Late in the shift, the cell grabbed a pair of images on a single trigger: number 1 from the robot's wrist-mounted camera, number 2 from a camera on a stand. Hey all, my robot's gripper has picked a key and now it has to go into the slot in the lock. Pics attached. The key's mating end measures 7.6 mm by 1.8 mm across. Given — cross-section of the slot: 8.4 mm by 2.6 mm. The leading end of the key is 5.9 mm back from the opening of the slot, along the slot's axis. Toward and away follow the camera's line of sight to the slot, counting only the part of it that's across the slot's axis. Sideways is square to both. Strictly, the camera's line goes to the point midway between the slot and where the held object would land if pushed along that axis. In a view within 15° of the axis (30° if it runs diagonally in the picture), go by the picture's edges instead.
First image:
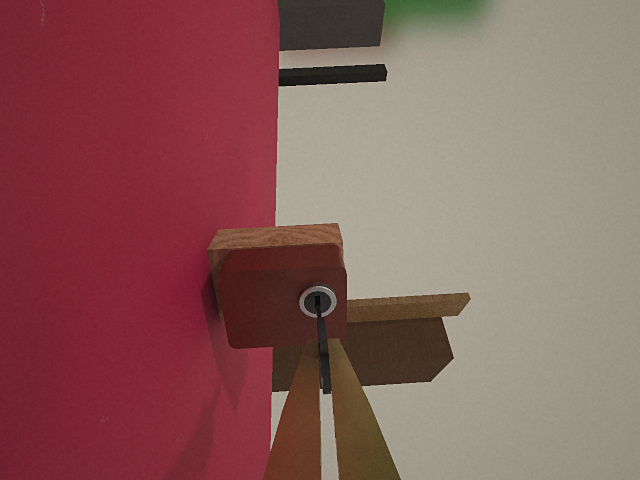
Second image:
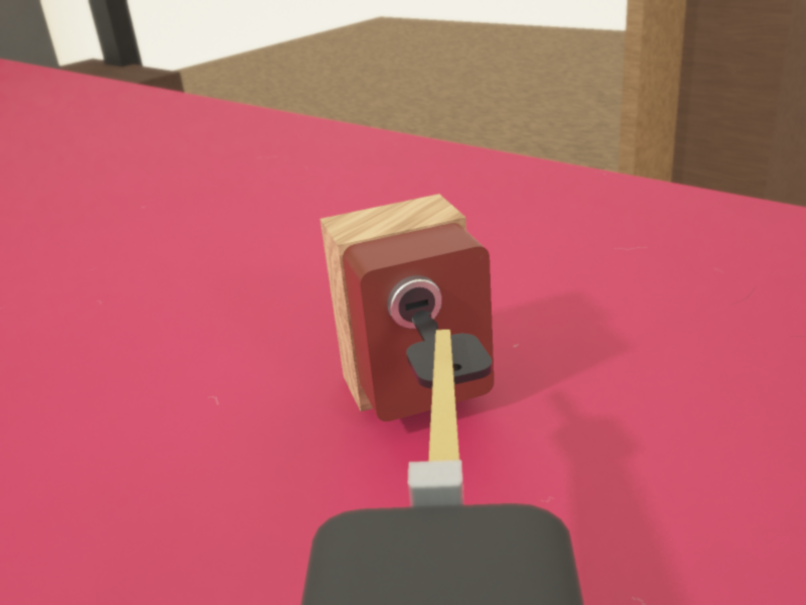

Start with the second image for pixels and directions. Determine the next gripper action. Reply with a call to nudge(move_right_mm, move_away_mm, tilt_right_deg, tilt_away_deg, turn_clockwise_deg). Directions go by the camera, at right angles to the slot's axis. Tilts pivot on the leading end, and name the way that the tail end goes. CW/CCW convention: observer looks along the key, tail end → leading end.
nudge(0.7, 0.3, 3, 3, 0)
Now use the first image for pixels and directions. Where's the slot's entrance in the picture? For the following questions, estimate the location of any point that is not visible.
(317, 302)
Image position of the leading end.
(318, 308)
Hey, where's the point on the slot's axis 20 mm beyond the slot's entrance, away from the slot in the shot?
(319, 330)
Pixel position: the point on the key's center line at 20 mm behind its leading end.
(321, 335)
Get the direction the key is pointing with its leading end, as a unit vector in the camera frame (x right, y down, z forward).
[-0.06, -0.32, 0.95]
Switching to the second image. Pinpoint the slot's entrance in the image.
(416, 304)
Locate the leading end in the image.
(420, 313)
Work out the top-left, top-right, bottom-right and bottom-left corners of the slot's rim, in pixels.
(405, 304), (428, 298), (428, 305), (405, 311)
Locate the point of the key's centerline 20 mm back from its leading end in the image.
(437, 341)
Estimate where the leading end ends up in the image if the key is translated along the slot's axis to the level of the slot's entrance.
(414, 305)
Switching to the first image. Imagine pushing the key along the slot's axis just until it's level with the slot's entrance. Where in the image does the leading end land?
(317, 301)
